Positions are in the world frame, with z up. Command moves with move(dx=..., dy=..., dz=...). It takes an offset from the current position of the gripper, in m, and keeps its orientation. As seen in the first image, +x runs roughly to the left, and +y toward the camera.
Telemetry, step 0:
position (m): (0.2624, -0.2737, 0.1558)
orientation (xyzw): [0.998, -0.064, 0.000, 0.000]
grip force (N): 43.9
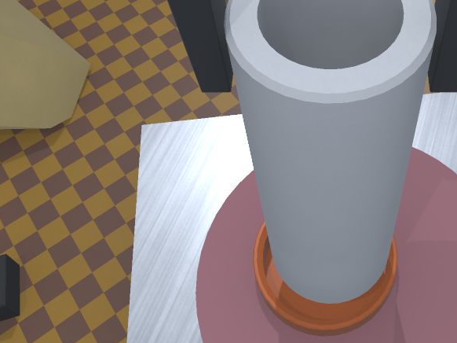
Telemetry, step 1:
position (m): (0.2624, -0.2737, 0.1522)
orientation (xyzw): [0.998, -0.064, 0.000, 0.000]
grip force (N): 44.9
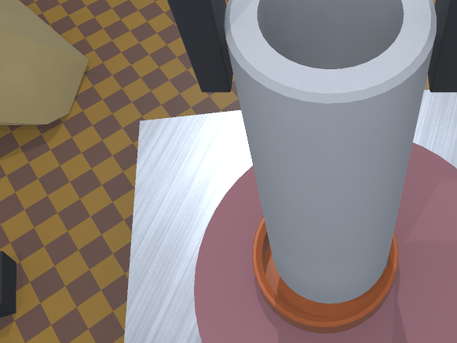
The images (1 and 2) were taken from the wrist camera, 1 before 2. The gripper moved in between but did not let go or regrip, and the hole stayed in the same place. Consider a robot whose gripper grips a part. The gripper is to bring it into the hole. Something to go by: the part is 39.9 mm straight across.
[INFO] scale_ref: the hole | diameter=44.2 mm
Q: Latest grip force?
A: 44.9 N
